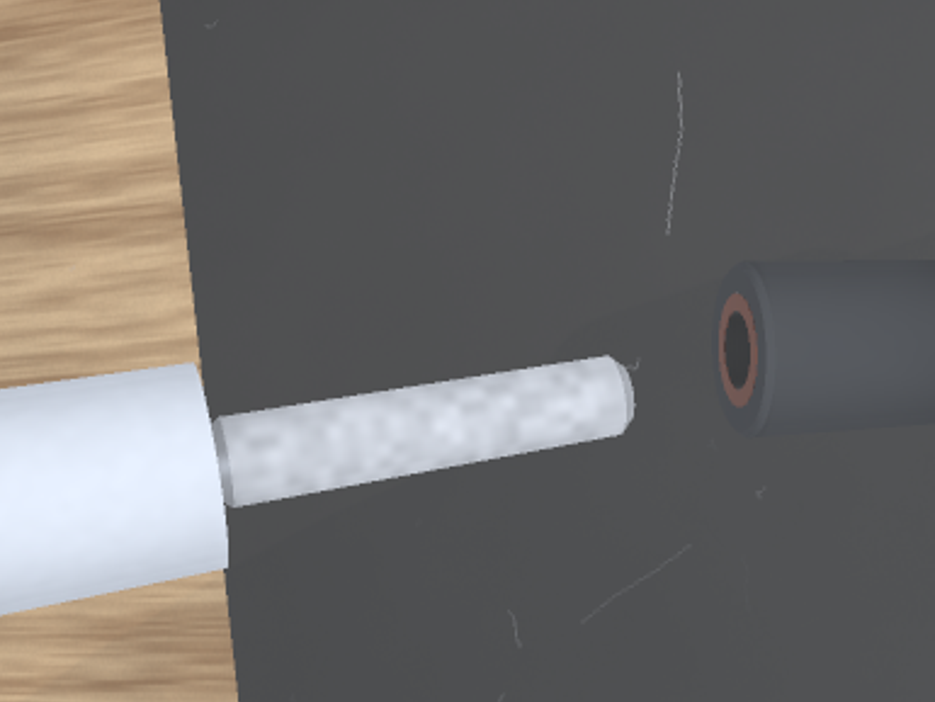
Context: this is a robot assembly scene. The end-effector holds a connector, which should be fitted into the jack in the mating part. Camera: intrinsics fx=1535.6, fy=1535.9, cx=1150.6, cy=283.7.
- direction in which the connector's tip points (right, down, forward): [0.80, -0.13, 0.59]
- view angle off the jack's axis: 71°
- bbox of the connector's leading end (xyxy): [615, 365, 634, 420]
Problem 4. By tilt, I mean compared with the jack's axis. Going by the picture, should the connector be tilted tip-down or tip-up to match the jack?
tip-down
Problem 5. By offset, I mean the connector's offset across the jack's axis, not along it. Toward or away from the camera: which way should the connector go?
Away from the camera
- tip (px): (624, 393)
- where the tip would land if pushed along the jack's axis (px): (802, 383)
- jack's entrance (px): (737, 350)
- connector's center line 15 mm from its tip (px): (287, 451)
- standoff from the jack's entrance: 9.3 mm
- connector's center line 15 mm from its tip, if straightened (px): (282, 412)
